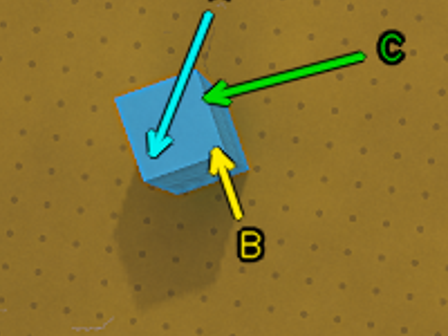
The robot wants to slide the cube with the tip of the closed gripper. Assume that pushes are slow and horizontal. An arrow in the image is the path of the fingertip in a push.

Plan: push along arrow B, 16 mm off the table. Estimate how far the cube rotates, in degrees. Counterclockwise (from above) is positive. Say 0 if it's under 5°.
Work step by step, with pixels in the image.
The push goes from (238, 216) to (216, 151).
In the image, it goes mostly up.
The center of mass is at (186, 136). Projected to the push's height, it's at (181, 133).
The push's line passes right of the center of mass.
Pushing up, right of the center of mass, turns it counterclockwise.
Answer: 29
